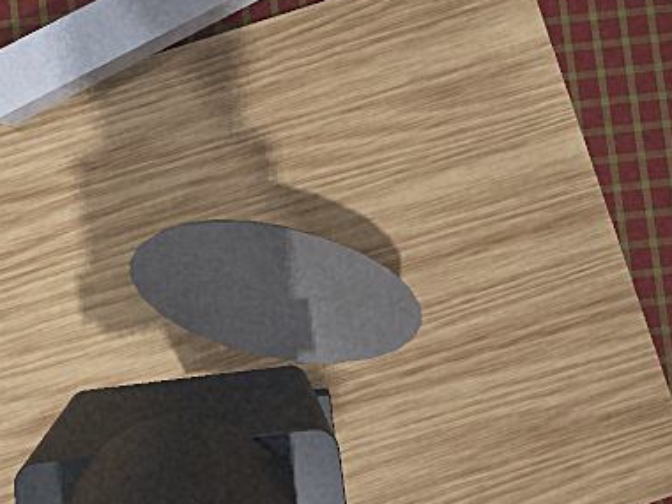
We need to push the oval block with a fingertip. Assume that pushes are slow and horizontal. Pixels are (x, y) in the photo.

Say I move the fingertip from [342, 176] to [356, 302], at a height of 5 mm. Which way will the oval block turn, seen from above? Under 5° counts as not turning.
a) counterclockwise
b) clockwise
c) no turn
b
